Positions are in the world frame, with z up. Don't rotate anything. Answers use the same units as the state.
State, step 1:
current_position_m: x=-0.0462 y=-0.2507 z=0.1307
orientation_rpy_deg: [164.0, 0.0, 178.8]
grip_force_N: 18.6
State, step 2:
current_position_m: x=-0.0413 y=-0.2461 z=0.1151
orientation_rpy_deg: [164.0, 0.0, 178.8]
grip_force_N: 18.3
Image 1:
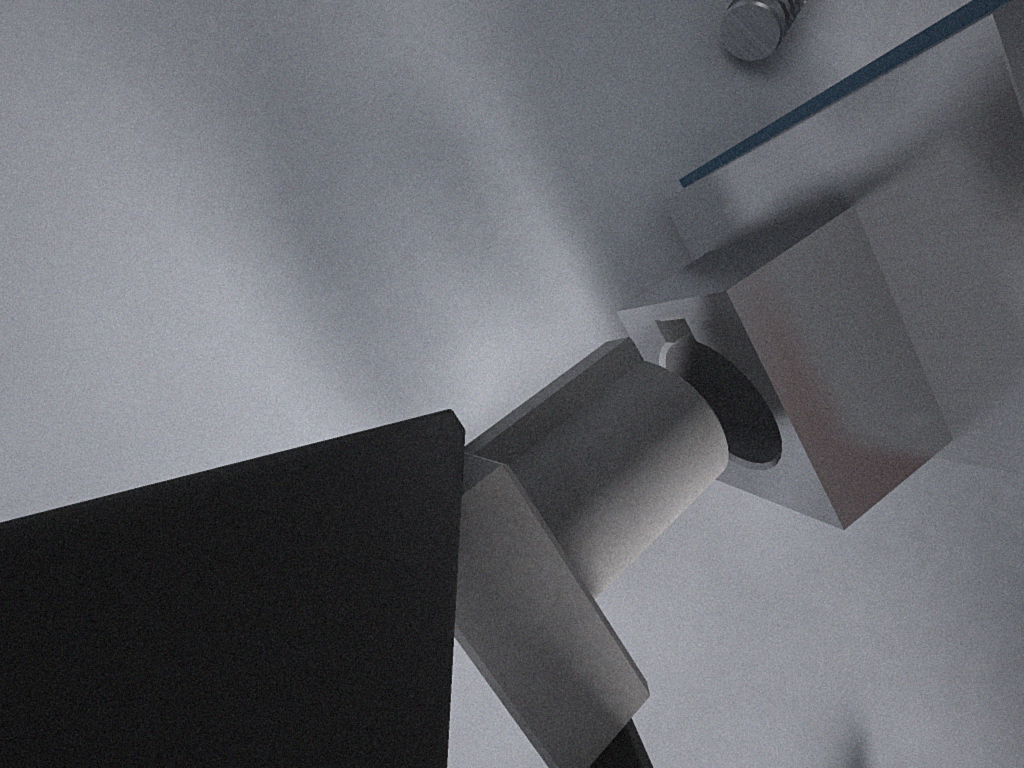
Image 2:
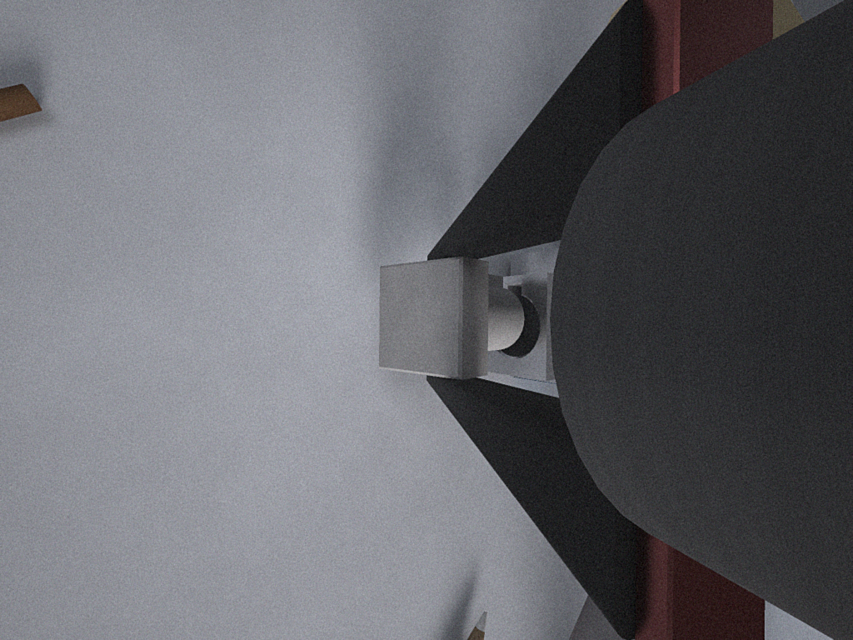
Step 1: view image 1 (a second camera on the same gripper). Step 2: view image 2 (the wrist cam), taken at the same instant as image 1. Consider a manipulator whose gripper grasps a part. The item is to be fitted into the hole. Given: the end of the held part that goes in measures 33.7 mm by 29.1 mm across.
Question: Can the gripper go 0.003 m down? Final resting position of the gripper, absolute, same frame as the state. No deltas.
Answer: x=-0.0413 y=-0.2461 z=0.1121
